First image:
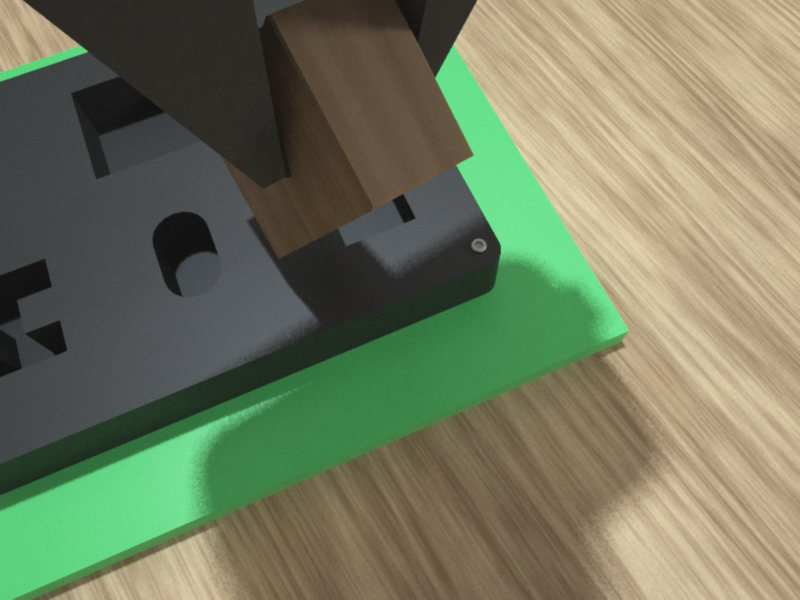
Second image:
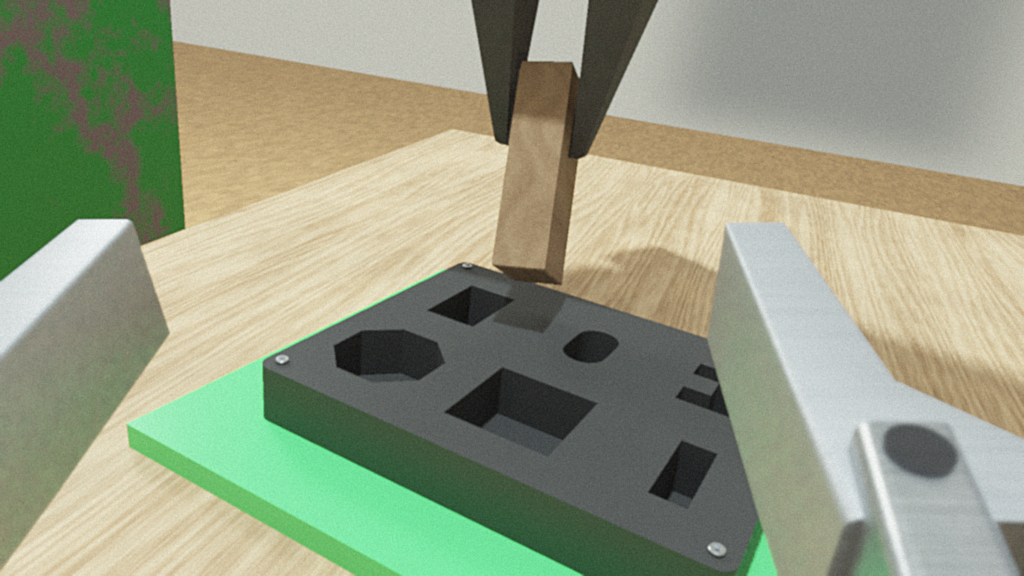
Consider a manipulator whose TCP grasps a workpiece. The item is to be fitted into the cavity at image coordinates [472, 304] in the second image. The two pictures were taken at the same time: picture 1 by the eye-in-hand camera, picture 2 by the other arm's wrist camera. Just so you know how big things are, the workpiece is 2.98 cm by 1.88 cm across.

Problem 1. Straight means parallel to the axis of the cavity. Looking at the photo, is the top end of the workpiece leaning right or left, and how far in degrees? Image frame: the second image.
Right, 2°

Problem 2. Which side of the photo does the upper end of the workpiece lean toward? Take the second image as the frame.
The right.

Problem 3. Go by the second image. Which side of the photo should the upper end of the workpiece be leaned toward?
The left.

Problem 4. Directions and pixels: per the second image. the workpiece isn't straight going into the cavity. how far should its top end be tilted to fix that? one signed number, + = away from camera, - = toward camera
-31°

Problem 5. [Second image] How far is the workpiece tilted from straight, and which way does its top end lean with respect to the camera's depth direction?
31 degrees, top end away from the camera

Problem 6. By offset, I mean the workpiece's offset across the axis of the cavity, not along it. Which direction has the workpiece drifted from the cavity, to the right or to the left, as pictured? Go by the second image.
It has drifted to the right.

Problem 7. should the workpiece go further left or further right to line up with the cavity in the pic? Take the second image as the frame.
further left

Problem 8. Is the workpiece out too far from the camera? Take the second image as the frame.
No

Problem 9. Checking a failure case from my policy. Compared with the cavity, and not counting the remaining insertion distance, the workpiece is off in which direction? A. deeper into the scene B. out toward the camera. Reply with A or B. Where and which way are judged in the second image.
B

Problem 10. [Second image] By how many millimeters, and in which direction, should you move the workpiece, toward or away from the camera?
6.6 mm away from the camera
